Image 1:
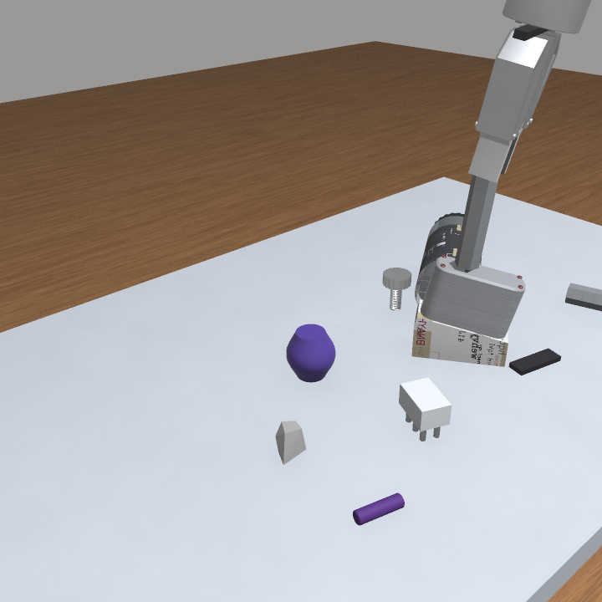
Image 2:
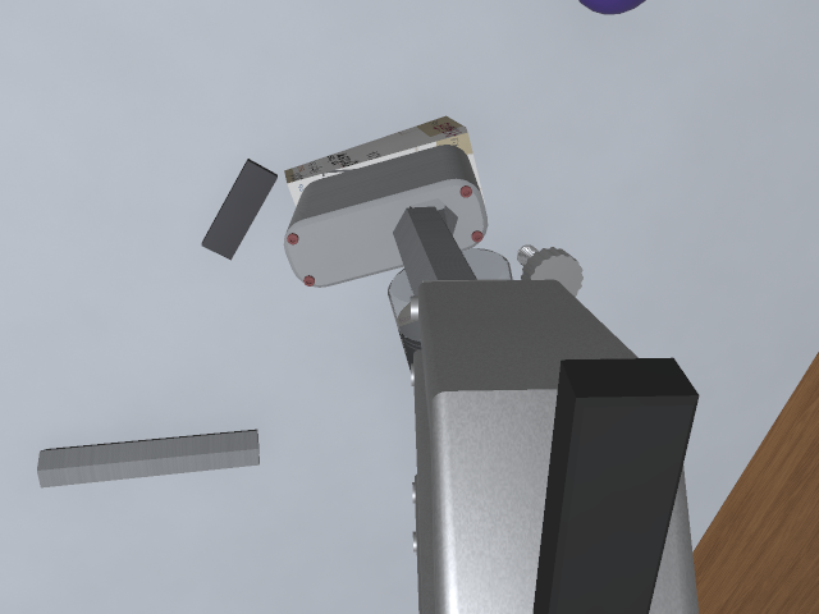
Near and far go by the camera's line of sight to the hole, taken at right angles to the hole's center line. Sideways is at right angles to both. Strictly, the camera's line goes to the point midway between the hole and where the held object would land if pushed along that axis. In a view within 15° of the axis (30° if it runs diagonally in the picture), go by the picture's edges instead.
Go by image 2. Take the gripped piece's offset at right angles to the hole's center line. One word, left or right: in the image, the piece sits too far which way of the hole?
left
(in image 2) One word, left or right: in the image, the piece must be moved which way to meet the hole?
right
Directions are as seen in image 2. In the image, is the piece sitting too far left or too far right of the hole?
Left
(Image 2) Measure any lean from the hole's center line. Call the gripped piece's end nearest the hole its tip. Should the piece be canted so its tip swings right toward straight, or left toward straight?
Right
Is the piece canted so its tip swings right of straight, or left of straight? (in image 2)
Left
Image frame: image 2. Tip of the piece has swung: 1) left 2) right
1
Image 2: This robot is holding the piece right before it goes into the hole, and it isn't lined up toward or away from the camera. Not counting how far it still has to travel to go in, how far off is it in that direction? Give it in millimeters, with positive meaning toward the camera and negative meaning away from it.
-1 mm
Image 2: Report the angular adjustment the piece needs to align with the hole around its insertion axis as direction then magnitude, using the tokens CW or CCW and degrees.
CCW 15
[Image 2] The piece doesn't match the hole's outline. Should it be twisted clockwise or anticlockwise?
anticlockwise
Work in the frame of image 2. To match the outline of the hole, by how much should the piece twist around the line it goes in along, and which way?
Anticlockwise, 15°.
